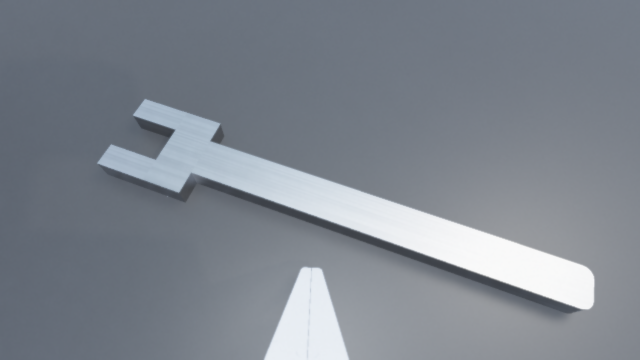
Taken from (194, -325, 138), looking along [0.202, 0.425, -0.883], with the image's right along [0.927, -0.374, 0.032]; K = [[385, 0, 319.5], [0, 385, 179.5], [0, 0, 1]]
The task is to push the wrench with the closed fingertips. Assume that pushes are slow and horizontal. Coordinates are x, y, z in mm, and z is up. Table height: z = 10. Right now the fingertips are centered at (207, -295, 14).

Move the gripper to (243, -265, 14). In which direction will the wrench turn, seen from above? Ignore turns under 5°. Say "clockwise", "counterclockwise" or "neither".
counterclockwise
